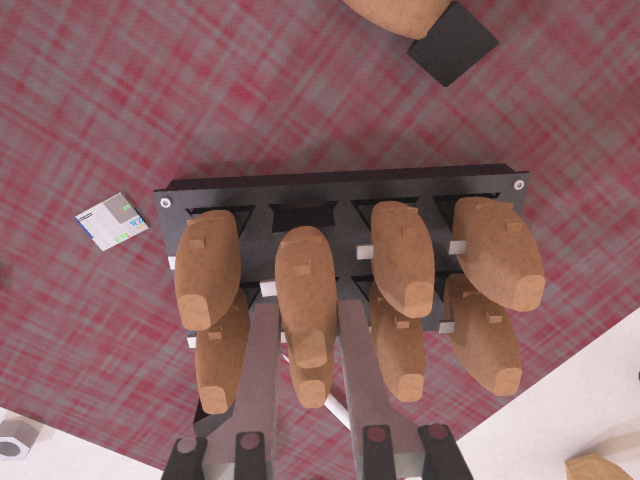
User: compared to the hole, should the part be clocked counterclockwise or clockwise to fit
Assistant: clockwise

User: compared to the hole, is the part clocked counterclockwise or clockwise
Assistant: counterclockwise
